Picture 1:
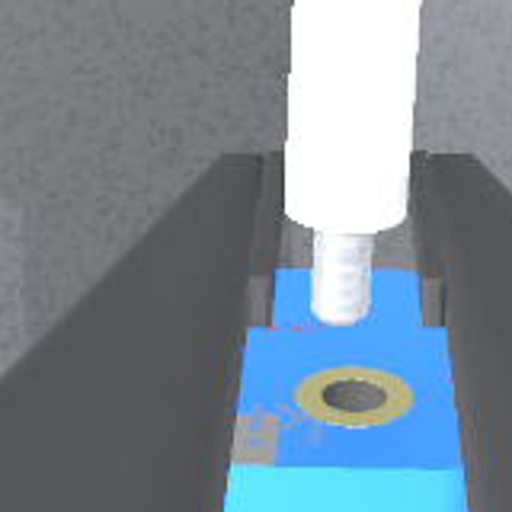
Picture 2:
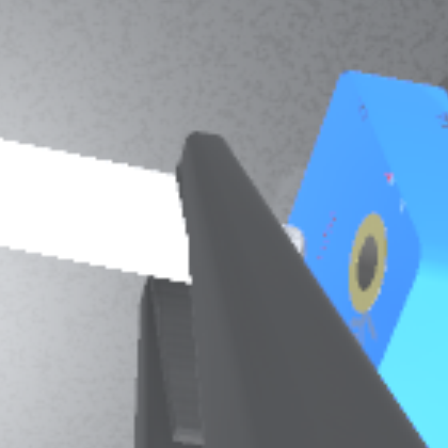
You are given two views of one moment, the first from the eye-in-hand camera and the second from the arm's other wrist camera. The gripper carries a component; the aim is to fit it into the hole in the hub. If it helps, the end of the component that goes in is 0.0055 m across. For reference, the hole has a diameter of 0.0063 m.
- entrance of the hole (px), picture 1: (354, 396)
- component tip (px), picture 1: (339, 317)
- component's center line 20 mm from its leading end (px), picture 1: (350, 117)
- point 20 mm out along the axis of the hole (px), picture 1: (359, 197)
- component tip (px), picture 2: (299, 252)
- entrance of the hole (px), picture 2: (367, 262)
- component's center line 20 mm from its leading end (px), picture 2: (131, 218)
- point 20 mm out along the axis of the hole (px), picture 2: (196, 232)
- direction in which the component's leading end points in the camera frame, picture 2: [0.97, 0.21, 0.11]
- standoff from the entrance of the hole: 7.1 mm
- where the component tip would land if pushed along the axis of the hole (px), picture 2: (359, 263)
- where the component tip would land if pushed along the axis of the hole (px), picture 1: (337, 385)

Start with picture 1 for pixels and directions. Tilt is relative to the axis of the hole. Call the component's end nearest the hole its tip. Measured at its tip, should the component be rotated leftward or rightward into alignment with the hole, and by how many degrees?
Rightward, 2°

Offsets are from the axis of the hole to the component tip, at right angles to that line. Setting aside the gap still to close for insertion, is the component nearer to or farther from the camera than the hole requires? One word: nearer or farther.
farther

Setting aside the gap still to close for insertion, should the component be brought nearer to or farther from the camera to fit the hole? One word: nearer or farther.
nearer

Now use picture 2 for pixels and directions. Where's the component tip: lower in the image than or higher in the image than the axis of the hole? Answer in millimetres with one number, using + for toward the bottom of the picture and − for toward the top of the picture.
0.2

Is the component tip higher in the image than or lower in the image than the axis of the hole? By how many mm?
0.2 mm lower
